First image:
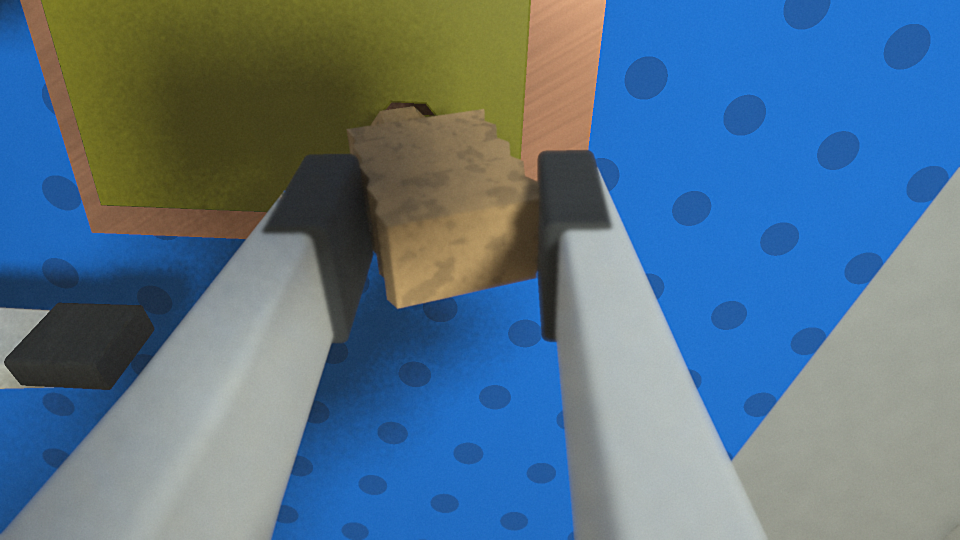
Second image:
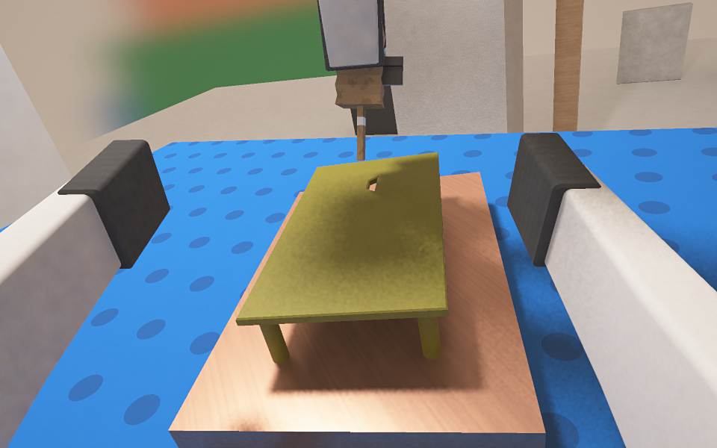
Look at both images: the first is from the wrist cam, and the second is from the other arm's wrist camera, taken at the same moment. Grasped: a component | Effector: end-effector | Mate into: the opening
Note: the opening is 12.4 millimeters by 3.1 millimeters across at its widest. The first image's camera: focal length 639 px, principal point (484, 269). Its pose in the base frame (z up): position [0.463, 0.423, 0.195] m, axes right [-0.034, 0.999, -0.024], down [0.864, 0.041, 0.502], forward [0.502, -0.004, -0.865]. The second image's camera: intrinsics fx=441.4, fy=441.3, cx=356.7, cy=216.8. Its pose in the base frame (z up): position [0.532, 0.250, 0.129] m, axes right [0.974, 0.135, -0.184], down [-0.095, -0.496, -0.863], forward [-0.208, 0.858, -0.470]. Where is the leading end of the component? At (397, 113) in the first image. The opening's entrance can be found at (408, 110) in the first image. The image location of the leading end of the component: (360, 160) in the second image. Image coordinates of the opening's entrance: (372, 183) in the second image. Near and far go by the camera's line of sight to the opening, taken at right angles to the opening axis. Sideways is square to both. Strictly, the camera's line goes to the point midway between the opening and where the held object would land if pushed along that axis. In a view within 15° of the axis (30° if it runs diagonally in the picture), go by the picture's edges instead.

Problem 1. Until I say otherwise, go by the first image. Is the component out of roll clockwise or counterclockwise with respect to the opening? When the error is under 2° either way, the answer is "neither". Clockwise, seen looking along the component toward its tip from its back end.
counterclockwise
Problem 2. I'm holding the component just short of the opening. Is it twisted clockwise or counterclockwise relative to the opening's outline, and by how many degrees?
Counterclockwise, 4 degrees.
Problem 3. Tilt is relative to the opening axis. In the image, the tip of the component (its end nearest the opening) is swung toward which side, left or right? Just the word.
left
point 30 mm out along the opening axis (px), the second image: (357, 108)
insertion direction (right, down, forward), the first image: [0.02, -0.50, 0.86]
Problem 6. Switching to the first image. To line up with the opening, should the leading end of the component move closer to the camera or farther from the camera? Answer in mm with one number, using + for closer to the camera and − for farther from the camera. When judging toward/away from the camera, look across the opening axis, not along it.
-1.8
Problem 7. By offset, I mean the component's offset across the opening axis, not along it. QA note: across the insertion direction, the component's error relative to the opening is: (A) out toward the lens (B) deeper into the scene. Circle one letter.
A
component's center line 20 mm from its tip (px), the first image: (420, 161)
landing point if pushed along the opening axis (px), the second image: (365, 185)
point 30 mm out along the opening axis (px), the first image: (386, 159)
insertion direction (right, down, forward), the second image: [0.18, 0.86, 0.47]
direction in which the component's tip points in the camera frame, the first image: [-0.31, -0.60, 0.74]
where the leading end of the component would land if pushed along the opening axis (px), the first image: (404, 99)
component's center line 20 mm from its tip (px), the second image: (361, 105)
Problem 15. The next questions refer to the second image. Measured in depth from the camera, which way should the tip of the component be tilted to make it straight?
Away from the camera
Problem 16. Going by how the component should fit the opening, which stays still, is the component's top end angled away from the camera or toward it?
The top end is angled 18 degrees away from the camera.
